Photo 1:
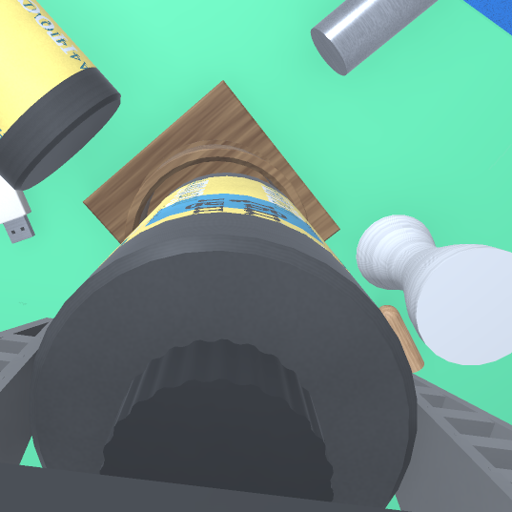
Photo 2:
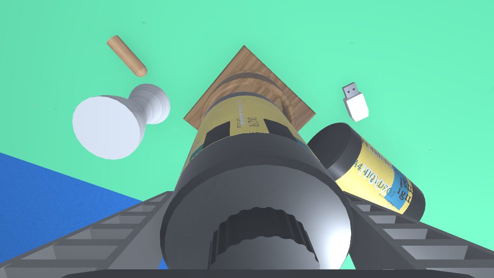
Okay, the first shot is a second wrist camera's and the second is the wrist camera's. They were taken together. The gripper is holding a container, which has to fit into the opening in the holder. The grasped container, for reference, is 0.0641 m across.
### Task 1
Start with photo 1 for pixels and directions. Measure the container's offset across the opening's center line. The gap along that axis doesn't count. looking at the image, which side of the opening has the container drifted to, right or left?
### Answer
right

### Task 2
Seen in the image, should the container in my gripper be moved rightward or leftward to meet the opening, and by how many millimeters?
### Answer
Leftward, 3 mm

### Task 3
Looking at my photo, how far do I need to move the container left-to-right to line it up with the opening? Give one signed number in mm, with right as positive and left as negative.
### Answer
-3 mm

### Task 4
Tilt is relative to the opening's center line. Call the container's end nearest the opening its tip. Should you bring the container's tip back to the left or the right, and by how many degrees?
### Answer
The left, 4°

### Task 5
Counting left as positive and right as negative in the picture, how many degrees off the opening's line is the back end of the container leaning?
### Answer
4°

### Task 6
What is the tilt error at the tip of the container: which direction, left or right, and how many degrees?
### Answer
Right, 4°
